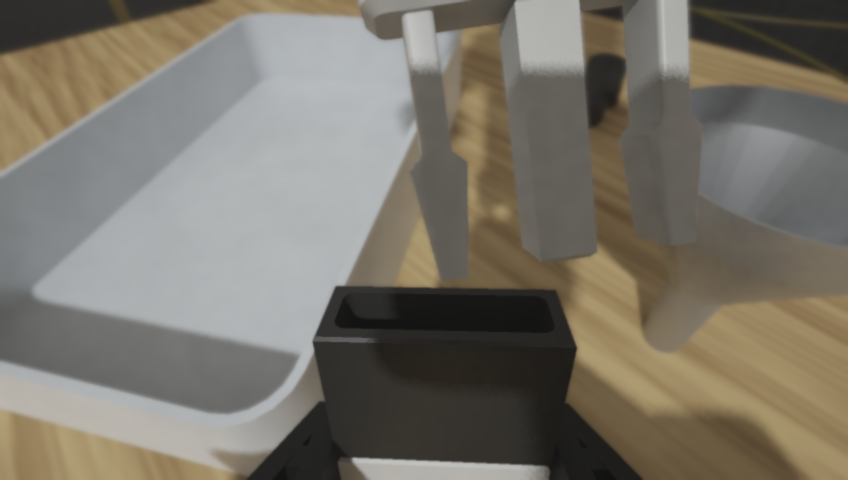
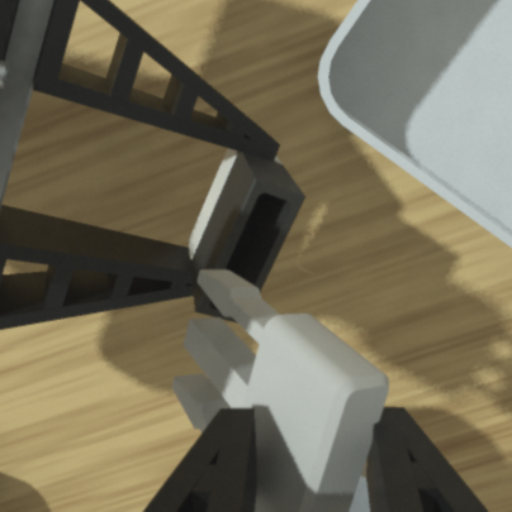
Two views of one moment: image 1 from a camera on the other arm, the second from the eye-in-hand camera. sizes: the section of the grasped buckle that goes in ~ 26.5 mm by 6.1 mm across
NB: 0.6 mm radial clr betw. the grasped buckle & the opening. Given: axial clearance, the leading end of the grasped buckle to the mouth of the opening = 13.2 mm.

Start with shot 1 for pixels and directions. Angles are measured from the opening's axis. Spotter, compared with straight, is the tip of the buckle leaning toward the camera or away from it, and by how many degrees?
Toward the camera, 18°
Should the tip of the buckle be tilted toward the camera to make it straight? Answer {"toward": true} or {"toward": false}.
{"toward": false}
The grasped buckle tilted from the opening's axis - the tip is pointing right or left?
Right
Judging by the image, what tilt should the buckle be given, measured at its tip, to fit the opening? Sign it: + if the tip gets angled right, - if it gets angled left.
-11°
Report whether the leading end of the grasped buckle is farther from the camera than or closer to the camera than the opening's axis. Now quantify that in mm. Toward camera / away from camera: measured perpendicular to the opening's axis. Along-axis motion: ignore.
Closer, 5.5 mm
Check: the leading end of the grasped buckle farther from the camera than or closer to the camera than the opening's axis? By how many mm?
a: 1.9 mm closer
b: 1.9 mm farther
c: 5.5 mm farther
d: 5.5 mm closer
d
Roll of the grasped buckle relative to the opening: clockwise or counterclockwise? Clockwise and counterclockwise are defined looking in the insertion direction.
Counterclockwise
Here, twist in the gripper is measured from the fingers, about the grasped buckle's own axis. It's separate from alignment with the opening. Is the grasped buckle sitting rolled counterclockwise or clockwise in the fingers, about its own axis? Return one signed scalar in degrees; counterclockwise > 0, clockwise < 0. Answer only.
-19
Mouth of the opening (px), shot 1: (443, 311)
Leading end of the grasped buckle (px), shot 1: (557, 254)
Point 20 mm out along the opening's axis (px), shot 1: (443, 164)
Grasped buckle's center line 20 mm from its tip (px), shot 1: (537, 39)
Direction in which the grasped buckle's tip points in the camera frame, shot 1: [0.15, 0.97, 0.18]
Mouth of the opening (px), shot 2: (249, 256)
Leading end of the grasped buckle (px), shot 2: (200, 330)
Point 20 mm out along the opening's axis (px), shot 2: (266, 307)
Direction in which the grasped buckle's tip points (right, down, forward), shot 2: [-0.58, -0.31, 0.75]
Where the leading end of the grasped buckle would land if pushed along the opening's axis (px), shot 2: (197, 293)
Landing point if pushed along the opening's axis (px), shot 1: (541, 352)
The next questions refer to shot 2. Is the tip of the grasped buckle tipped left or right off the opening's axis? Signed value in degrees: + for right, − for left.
-21
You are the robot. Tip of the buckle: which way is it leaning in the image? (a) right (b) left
b
